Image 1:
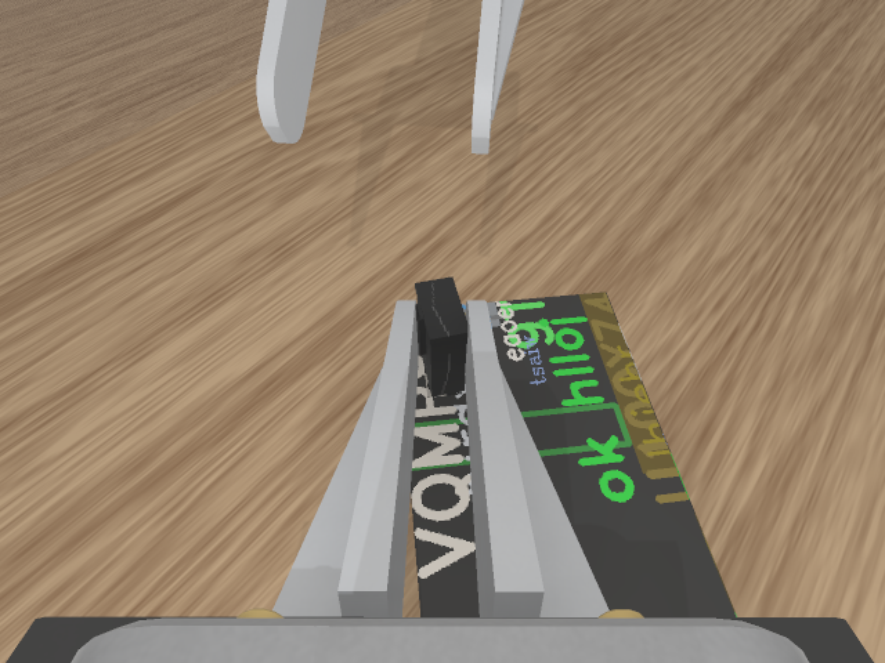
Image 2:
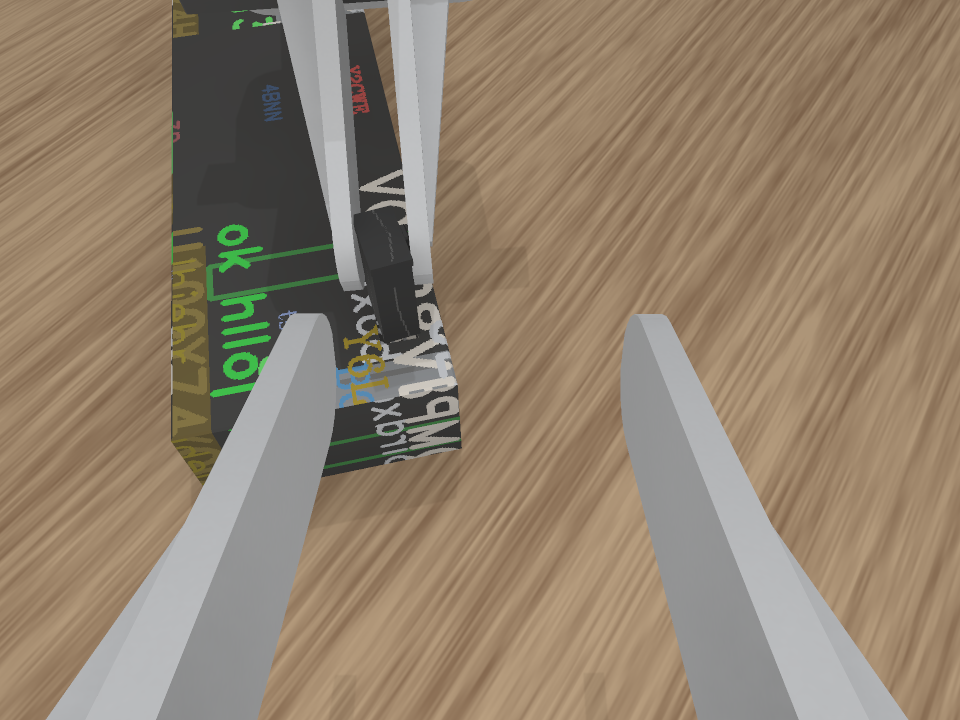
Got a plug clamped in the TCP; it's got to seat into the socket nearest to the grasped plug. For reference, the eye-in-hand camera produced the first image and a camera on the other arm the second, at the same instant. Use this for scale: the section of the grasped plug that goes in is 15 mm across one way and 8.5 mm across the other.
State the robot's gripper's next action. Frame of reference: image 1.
Roll the plug 6.5 degrees clockwise, as seen from its tail end. Then slide it straight in.

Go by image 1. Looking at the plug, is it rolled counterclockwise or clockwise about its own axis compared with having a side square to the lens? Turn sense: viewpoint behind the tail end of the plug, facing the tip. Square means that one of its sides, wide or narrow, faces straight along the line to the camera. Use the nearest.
counterclockwise

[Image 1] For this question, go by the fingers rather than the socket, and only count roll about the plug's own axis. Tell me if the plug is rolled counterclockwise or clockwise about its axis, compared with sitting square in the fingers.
counterclockwise
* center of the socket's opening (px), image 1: [441, 370]
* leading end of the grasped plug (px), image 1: [441, 370]
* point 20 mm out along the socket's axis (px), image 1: [441, 324]
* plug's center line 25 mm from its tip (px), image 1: [441, 311]
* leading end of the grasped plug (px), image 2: [394, 315]
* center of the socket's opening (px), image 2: [394, 315]
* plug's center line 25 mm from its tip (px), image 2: [381, 242]
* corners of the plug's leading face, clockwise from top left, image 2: [368, 296], [402, 287], [420, 334], [385, 344]
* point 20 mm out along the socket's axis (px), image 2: [384, 258]
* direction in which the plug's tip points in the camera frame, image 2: [0.01, 0.57, 0.82]
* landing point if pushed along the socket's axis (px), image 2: [394, 315]
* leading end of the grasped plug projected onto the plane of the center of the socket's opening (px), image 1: [441, 370]
